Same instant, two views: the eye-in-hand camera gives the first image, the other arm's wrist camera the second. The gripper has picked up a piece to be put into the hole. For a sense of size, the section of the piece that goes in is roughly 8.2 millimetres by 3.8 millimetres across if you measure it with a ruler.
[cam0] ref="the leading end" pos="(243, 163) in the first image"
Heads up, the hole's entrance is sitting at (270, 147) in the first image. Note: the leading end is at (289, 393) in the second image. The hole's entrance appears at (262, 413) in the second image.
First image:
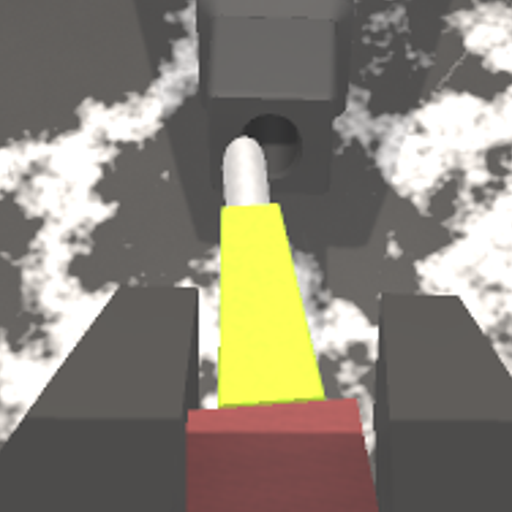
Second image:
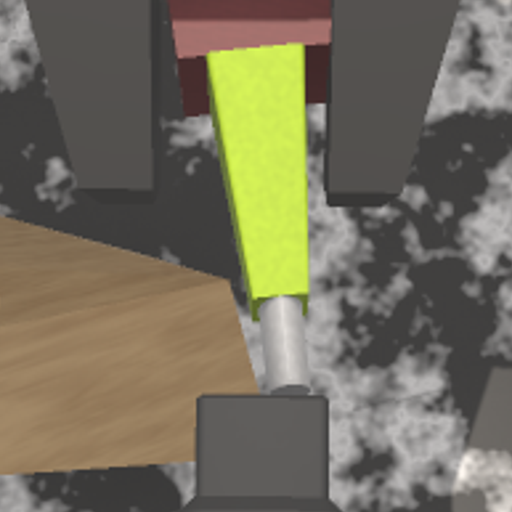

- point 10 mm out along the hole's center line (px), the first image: (266, 242)
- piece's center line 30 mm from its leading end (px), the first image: (273, 466)
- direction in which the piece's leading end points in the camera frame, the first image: [-0.10, -0.84, 0.54]
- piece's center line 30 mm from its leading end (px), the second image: (252, 60)
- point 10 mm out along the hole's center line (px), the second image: (264, 301)
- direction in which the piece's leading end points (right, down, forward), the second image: [0.11, 0.99, -0.06]
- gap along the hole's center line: 1.8 mm
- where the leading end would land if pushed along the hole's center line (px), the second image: (289, 413)
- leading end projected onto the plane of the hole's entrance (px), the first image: (244, 146)
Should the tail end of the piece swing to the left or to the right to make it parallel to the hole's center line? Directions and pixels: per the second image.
right
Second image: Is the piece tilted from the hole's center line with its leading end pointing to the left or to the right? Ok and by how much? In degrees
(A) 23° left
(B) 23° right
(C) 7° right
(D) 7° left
C
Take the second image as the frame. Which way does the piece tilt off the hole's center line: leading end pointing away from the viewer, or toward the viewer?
away
